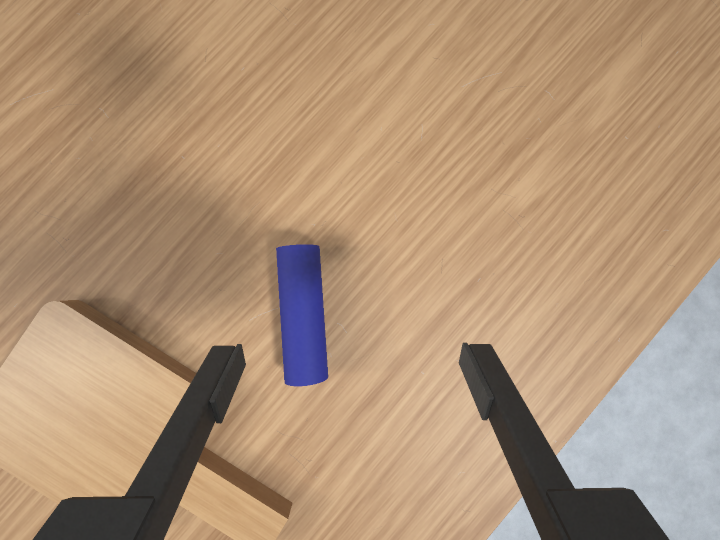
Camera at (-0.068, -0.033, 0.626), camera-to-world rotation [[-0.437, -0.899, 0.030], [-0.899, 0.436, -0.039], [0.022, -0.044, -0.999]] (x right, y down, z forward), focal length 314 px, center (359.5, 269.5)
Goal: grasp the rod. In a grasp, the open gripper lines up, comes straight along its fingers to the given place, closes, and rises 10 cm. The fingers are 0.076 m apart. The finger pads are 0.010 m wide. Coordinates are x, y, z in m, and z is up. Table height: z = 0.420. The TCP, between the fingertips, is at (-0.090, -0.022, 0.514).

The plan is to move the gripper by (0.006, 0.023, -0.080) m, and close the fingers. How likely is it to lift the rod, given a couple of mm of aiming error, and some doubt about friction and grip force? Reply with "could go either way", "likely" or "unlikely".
likely
